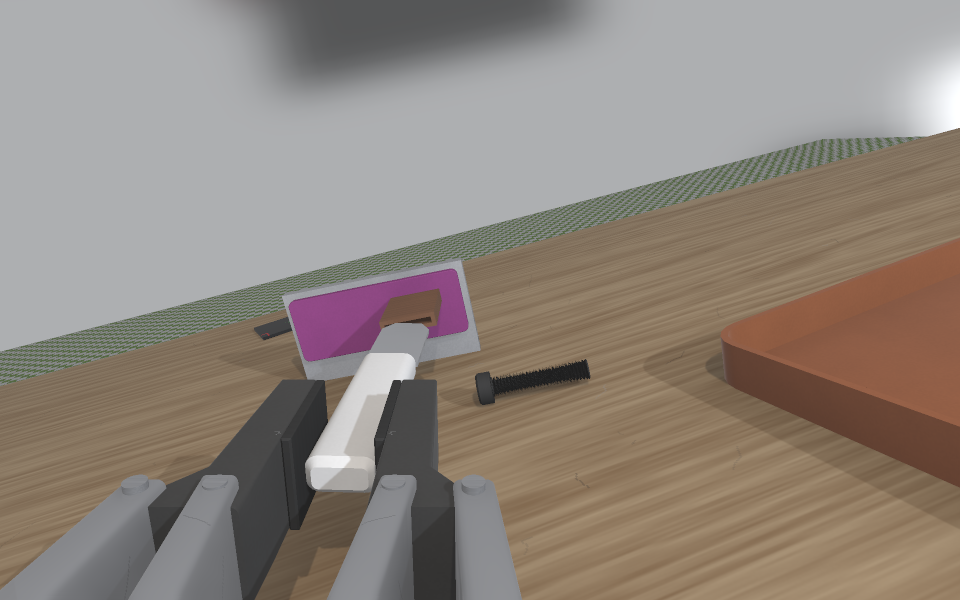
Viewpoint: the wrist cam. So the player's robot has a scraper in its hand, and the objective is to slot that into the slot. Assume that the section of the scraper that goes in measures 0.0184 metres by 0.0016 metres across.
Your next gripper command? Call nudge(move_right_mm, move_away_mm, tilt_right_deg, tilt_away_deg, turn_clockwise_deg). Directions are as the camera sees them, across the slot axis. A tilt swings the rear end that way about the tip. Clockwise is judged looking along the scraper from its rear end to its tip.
nudge(-0.3, 0.1, 2, -1, -12)
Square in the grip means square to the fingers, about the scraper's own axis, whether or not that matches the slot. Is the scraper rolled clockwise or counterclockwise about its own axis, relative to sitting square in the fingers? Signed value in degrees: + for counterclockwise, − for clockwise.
0.0
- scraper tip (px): [408, 324]
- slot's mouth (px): [407, 323]
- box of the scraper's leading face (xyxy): [395, 323, 421, 325]
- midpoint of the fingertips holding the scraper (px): [361, 419]
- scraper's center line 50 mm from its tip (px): [386, 374]
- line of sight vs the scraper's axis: 21.3°
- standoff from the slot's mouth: 0 mm
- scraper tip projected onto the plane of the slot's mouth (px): [408, 323]
